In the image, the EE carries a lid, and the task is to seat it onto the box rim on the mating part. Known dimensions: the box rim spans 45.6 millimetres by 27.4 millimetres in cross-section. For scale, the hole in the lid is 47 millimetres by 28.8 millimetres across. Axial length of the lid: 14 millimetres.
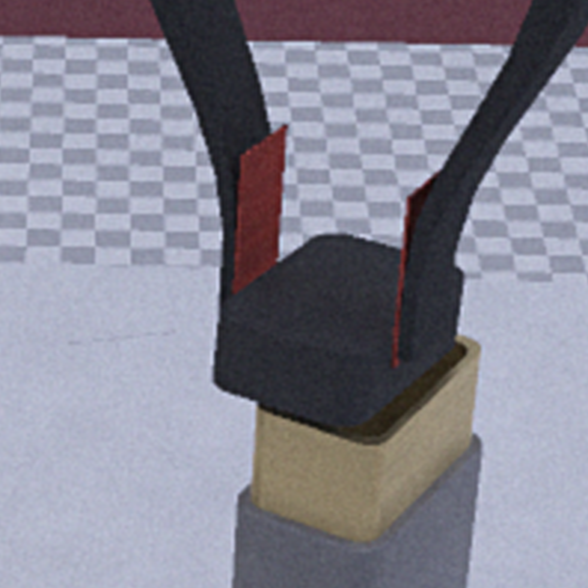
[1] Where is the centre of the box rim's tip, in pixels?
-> (370, 374)

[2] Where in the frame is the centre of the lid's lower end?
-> (335, 361)

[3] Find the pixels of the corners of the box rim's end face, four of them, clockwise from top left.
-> (248, 406), (363, 303), (488, 343), (378, 450)

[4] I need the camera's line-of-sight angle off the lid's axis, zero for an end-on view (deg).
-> 65°

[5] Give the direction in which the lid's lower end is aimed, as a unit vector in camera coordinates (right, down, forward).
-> [-0.06, 0.83, 0.55]

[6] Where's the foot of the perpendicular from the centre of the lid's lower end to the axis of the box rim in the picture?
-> (371, 361)

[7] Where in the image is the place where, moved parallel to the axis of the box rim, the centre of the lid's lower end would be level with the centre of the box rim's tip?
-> (334, 374)

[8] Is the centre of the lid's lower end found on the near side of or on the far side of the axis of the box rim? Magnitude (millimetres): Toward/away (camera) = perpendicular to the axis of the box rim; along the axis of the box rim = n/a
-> Near side, 1.0 mm

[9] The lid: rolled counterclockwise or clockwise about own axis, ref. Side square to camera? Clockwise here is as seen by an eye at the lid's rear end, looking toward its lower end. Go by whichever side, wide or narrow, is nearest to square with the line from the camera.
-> Clockwise

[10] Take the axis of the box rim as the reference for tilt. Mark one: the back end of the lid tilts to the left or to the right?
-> right

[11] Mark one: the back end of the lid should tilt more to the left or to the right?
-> left

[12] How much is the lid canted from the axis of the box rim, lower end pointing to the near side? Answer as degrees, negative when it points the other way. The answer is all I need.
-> 6

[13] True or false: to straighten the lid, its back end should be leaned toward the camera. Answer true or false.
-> true

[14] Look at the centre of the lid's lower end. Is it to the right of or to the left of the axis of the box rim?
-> Left

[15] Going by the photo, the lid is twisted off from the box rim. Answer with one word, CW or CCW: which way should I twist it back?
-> CW

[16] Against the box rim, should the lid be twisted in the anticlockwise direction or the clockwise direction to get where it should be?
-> clockwise

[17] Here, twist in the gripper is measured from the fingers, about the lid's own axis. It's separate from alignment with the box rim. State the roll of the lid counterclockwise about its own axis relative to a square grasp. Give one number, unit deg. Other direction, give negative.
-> 0
